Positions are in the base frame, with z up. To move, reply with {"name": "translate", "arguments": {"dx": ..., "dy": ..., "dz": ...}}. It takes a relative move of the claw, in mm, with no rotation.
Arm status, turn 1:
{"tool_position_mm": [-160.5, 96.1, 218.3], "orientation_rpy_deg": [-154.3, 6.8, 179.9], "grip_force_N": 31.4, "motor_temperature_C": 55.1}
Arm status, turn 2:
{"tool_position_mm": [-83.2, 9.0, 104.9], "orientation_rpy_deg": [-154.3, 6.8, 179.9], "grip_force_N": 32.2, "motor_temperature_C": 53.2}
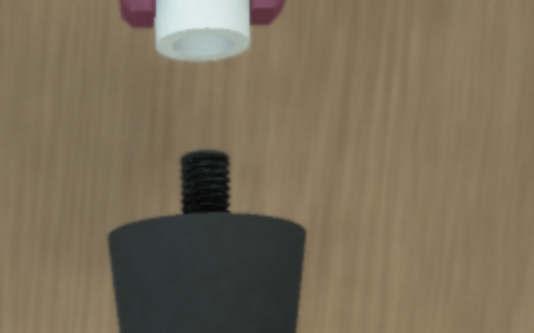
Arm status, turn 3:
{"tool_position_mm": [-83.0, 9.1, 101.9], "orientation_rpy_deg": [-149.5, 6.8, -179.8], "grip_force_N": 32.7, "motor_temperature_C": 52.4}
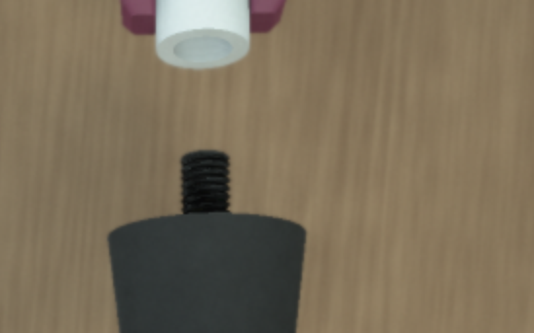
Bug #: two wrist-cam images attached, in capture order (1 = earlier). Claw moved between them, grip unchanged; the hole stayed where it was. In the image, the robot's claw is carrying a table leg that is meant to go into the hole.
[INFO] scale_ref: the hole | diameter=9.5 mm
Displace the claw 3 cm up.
{"name": "translate", "arguments": {"dx": 0.0, "dy": 0.0, "dz": 30.0}}
